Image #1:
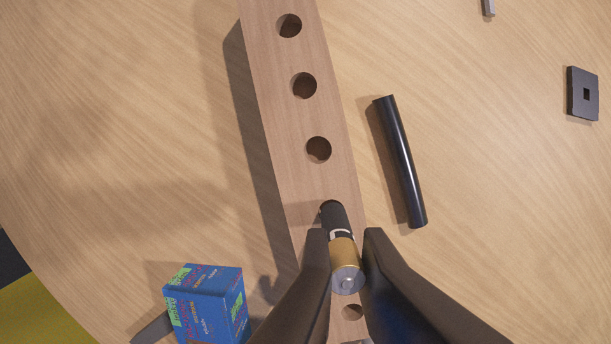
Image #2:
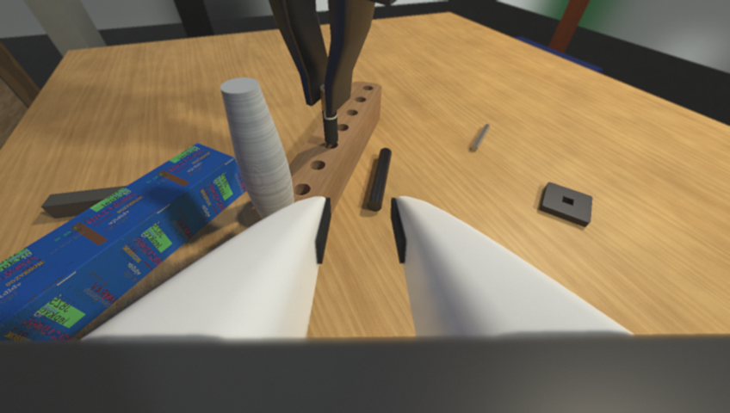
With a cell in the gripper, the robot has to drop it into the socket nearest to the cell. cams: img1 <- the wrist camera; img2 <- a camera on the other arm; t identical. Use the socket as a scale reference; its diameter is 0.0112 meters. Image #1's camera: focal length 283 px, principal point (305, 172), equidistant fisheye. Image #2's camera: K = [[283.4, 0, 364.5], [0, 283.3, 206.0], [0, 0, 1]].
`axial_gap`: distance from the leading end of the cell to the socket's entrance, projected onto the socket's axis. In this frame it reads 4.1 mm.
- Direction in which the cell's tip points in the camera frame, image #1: [0.00, -0.27, 0.96]
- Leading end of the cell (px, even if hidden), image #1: (333, 214)
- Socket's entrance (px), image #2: (330, 144)
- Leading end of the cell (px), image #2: (331, 140)
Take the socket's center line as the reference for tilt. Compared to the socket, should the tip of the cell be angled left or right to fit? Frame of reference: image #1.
Right.
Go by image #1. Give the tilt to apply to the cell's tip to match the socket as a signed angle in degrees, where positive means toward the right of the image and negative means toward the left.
+4°
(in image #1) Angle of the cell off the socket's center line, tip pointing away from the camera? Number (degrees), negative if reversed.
-7
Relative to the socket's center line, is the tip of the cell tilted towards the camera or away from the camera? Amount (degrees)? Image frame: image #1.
Towards, 7°
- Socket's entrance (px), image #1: (331, 212)
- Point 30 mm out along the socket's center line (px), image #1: (332, 240)
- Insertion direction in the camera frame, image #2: [-0.02, 0.69, 0.73]
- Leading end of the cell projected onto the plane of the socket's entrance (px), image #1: (332, 211)
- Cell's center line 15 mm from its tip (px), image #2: (330, 124)
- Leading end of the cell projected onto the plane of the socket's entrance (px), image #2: (331, 144)
